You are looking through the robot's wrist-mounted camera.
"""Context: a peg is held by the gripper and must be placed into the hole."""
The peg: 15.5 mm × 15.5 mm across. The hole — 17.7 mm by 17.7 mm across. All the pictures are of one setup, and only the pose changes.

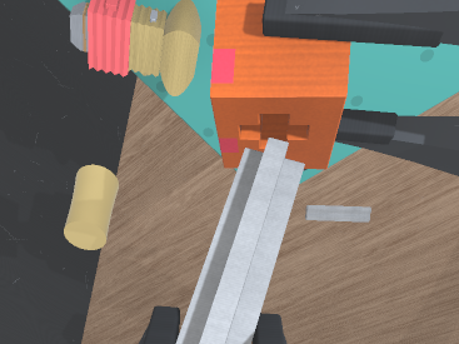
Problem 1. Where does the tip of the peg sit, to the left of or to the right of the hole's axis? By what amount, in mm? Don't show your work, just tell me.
1 mm right
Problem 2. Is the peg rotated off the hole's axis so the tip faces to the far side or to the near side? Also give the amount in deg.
19° to the far side
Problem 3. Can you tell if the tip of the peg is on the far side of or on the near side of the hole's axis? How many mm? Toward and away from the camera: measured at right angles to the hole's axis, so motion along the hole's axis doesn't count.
4 mm to the near side
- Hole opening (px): (273, 132)
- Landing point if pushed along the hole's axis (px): (276, 124)

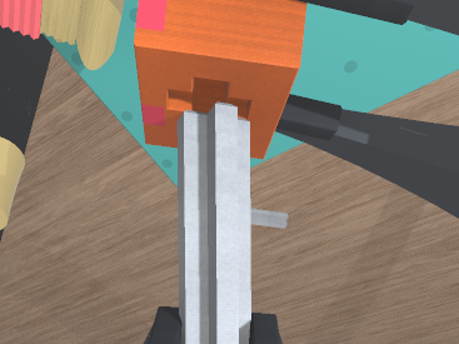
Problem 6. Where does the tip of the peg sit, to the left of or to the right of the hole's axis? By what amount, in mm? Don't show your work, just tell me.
1 mm right
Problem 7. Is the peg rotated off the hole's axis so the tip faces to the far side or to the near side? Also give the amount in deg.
4° to the near side
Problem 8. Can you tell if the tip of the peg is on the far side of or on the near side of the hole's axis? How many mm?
2 mm to the far side
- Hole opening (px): (208, 105)
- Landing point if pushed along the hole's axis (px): (214, 111)

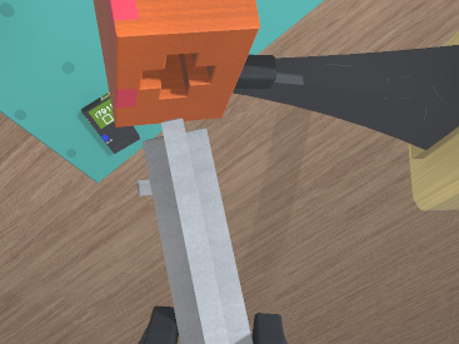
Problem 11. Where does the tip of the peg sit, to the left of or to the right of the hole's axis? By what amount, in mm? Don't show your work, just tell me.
3 mm left
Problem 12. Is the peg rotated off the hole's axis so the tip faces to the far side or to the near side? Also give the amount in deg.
10° to the far side
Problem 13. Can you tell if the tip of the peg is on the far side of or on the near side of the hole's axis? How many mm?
2 mm to the near side
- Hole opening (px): (177, 77)
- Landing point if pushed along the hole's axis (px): (163, 75)

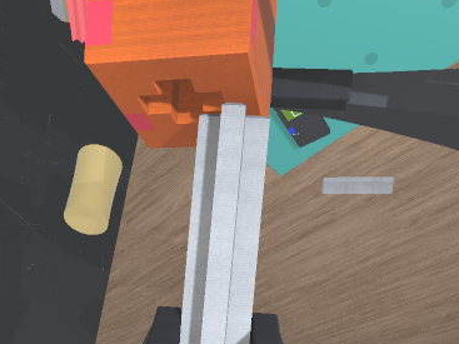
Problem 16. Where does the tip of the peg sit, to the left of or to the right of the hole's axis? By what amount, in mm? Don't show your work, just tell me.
12 mm right
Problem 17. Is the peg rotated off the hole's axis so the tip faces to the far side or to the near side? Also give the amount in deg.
0°
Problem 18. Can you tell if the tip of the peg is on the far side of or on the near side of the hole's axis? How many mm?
4 mm to the far side
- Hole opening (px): (182, 103)
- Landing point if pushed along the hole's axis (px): (235, 116)

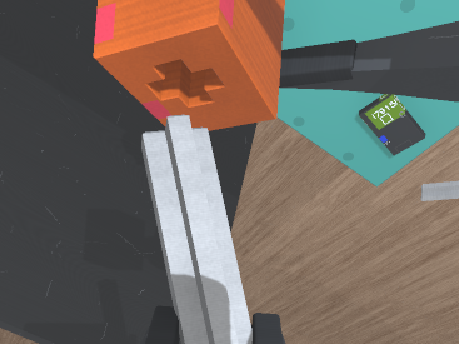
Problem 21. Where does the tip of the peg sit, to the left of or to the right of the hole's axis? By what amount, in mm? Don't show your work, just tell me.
2 mm left
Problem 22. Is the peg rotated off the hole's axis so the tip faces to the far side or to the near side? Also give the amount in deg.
7° to the far side
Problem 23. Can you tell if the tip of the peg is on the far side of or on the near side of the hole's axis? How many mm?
3 mm to the near side
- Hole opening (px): (184, 85)
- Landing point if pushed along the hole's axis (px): (177, 76)

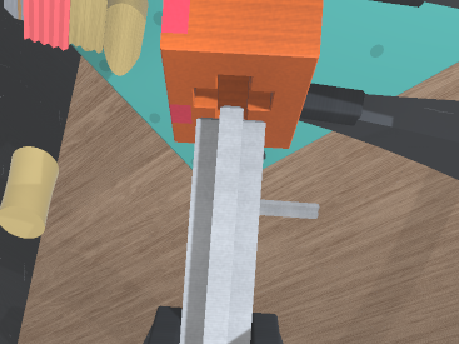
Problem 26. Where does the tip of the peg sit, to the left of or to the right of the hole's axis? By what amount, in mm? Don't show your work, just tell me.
0 mm
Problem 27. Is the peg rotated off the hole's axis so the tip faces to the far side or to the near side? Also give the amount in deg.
0°
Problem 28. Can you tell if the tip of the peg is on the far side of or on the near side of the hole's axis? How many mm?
0 mm
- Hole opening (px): (232, 99)
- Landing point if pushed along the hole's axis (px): (232, 99)

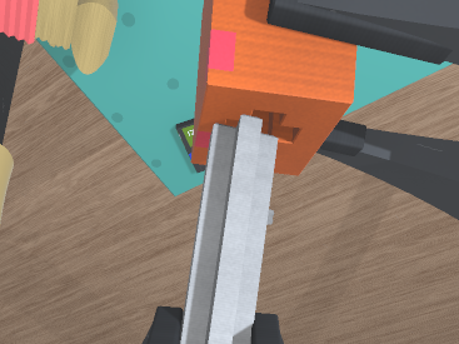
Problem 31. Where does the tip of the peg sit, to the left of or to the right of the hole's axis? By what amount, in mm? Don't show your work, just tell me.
4 mm left
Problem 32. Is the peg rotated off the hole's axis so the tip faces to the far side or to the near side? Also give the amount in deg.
6° to the far side
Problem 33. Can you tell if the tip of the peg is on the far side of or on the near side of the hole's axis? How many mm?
2 mm to the near side
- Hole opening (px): (260, 131)
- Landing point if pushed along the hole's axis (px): (244, 126)
